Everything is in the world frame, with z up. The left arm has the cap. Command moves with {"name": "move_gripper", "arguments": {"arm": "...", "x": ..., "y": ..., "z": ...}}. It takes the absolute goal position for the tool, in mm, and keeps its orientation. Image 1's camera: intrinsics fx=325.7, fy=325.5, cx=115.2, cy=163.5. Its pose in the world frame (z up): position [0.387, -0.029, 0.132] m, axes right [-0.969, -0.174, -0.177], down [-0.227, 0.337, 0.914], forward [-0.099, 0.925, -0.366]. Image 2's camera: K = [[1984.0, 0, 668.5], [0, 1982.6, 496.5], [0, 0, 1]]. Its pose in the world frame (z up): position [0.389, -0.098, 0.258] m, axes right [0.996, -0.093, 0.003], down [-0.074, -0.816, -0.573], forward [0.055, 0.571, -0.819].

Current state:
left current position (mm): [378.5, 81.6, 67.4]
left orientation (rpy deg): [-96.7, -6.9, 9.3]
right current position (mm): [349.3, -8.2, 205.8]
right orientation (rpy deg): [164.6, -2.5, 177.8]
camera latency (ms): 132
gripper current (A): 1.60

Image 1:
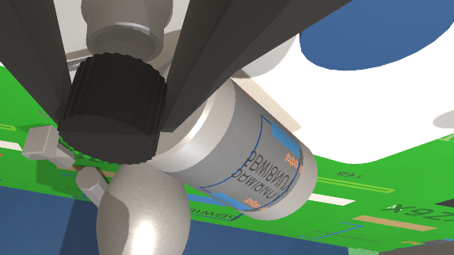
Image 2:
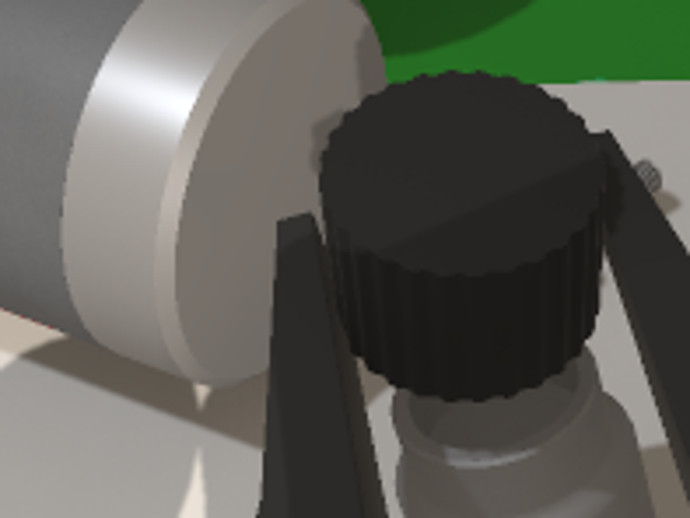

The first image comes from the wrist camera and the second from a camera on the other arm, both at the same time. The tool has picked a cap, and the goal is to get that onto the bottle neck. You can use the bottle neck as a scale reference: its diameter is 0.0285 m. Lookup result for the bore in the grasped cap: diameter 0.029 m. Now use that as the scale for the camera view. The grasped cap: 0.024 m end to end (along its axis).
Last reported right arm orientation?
[164.6, -2.5, 177.8]
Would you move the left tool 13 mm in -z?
{"name": "move_gripper", "arguments": {"arm": "left", "x": 378.5, "y": 81.6, "z": 54.4}}
